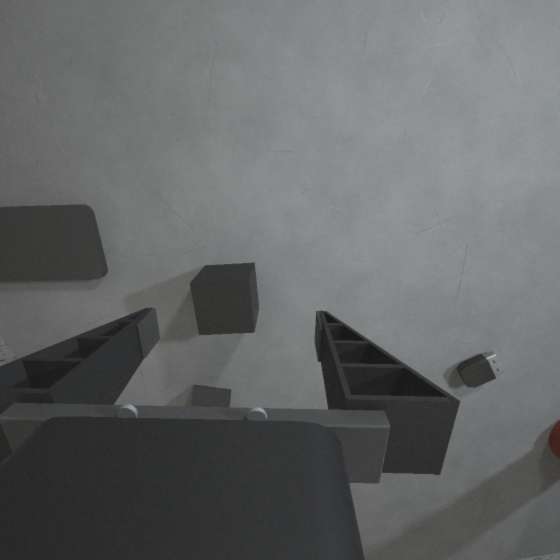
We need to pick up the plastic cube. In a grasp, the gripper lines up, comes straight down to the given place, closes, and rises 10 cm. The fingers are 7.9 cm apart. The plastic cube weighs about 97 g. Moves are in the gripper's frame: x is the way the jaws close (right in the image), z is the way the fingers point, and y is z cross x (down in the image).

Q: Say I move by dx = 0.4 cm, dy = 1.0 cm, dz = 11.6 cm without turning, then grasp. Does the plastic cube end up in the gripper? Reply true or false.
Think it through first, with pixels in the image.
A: Open fingertips: (216, 270) and (306, 271)
Their height above the table: 1.9 cm
Way in: a finger hits the plastic cube at (208, 291).
Answer: false

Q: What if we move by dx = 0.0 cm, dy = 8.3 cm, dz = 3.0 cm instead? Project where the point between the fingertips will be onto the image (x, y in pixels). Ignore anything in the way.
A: (247, 410)

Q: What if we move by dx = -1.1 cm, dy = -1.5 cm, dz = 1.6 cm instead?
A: (220, 284)

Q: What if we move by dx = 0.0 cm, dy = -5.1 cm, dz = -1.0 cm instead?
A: (227, 226)

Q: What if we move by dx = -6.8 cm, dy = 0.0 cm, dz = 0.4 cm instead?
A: (107, 319)
